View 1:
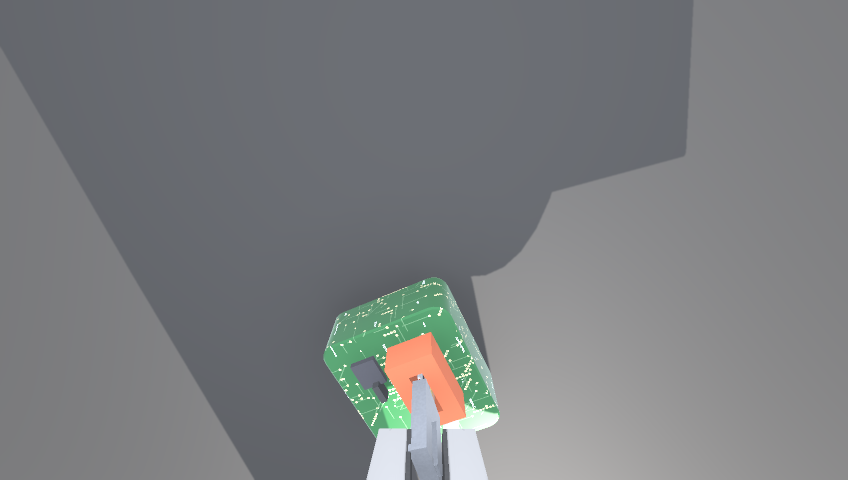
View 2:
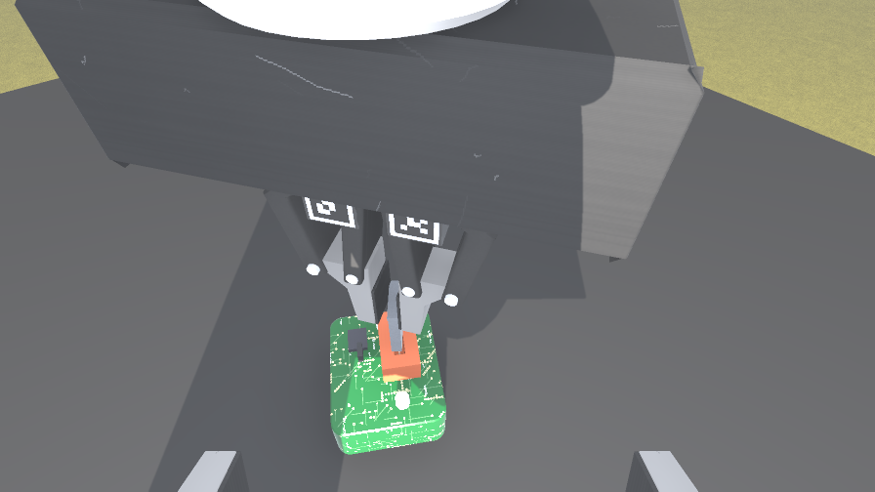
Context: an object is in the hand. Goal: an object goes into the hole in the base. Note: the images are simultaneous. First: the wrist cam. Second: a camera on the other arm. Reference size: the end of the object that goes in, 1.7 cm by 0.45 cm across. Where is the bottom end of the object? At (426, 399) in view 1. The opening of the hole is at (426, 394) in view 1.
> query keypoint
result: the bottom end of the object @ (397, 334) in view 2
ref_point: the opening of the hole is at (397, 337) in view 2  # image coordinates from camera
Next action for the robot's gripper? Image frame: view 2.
Roll the object 9° counterclockwise, as seen from its tail end. Then guide it straight in.

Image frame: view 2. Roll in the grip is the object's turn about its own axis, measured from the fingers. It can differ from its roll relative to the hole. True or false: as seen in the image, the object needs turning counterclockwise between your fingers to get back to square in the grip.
False

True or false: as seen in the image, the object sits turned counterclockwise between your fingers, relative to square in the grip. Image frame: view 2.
True

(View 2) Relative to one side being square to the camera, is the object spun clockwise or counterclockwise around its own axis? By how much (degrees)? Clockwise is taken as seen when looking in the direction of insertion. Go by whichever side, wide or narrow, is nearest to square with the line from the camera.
clockwise, 7°

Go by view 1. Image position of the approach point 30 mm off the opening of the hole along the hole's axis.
(427, 478)

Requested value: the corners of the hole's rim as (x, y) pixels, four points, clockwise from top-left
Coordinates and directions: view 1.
(408, 378), (422, 373), (443, 410), (430, 415)

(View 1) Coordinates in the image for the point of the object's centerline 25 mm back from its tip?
(426, 468)

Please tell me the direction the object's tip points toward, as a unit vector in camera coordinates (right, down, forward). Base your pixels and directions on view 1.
[0.00, -0.38, 0.92]

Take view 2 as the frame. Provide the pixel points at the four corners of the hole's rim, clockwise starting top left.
(390, 322), (400, 320), (405, 353), (394, 355)

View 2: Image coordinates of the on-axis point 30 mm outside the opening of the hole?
(394, 297)

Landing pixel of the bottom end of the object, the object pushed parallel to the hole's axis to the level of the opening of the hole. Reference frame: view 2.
(397, 337)

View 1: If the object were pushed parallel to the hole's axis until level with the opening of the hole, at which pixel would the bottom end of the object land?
(426, 394)

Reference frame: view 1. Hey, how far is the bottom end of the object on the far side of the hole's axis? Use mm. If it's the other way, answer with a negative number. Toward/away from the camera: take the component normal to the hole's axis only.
-0.1
